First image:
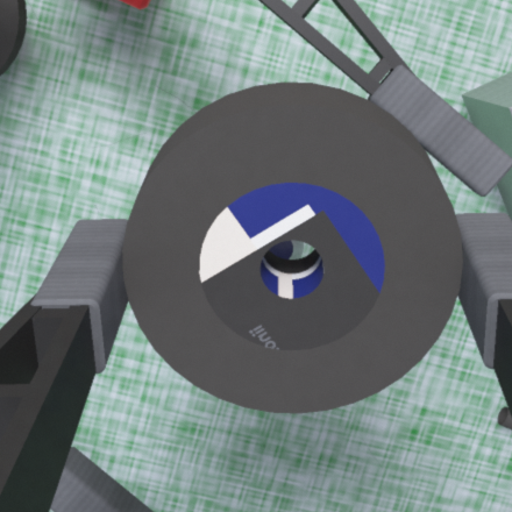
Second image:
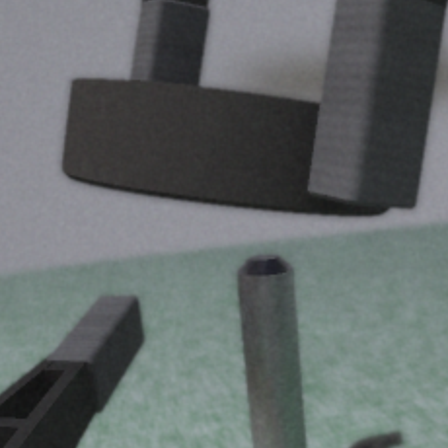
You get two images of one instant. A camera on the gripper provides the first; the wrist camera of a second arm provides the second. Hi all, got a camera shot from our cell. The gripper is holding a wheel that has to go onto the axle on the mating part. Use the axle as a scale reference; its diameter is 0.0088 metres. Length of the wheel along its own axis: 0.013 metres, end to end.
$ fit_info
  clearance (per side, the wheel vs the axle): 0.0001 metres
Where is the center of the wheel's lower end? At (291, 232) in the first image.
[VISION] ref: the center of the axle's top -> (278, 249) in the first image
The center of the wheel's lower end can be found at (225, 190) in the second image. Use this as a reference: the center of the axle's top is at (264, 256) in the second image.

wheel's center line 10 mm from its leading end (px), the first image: (291, 260)
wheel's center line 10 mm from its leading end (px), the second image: (234, 121)
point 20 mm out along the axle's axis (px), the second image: (255, 122)
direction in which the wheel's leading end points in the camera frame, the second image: [-0.15, 0.97, 0.19]
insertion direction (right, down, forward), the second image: [0.05, 0.97, 0.23]
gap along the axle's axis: 10.4 mm
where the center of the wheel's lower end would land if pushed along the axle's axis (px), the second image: (230, 261)
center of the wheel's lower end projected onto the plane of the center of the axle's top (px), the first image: (285, 218)
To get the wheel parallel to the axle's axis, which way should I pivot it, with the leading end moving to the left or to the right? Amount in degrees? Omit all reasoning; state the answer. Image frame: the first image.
5.2° left
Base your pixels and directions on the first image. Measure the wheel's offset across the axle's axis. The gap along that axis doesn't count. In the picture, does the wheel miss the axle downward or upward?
It misses upward in the picture.
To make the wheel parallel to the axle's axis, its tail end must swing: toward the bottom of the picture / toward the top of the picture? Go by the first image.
up
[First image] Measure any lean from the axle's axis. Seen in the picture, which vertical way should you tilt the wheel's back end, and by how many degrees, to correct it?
Up, 9.9°
